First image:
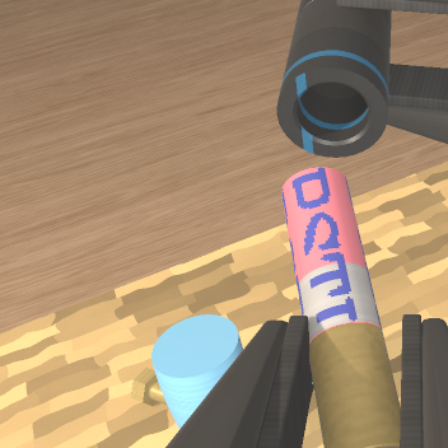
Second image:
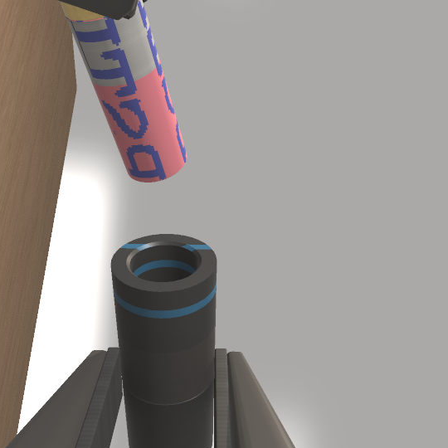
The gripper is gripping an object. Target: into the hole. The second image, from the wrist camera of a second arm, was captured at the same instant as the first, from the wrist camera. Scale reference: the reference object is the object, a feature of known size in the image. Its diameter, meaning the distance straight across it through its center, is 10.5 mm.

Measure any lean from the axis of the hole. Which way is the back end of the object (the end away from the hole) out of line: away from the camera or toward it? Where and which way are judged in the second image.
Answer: Toward it
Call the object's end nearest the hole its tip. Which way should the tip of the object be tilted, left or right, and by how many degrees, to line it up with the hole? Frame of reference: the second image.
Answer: Left, 13.7 degrees
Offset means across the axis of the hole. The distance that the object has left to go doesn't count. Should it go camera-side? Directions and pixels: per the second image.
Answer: Yes.
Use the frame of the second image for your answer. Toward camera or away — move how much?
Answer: 1.6 mm toward the camera.
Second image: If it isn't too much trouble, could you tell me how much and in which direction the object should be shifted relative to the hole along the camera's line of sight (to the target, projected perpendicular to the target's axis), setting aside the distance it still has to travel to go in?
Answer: 1.6 mm toward the camera
